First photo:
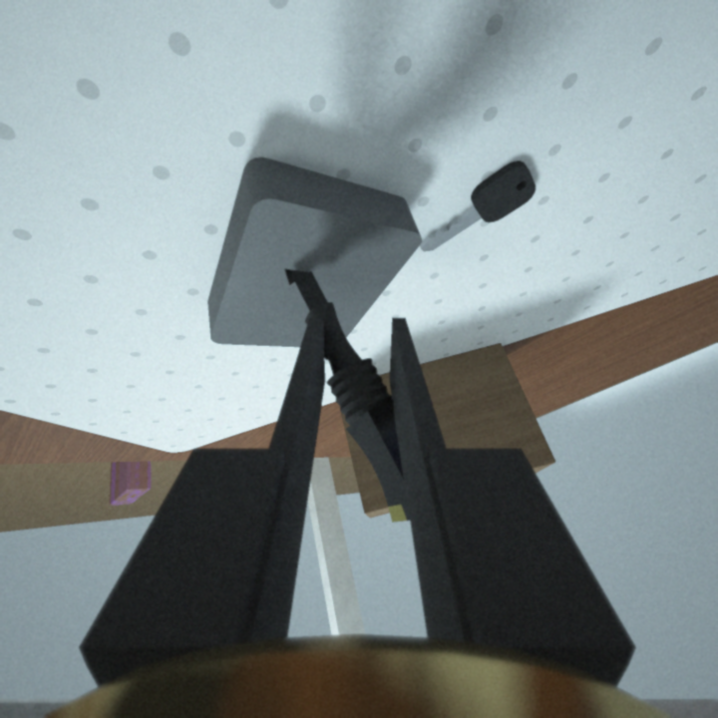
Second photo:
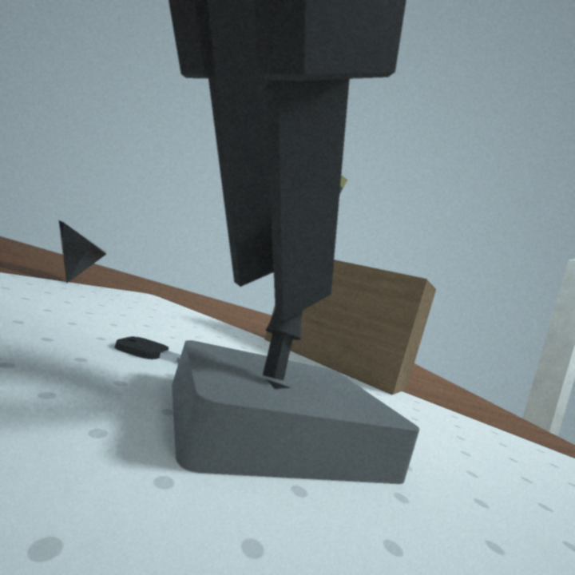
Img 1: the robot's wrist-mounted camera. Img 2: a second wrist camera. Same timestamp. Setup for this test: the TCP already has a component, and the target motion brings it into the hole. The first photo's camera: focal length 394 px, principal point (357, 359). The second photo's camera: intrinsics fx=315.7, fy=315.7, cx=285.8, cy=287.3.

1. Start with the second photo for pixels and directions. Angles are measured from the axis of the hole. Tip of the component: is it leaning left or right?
Right.
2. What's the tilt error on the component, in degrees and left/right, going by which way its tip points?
4° right
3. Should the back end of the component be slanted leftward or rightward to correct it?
It should be slanted rightward.
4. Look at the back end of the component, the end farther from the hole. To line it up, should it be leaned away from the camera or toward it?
Toward it
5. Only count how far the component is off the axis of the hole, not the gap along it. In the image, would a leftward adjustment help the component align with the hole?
No
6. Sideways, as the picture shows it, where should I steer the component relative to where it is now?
Further right
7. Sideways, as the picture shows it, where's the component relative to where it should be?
Too far left
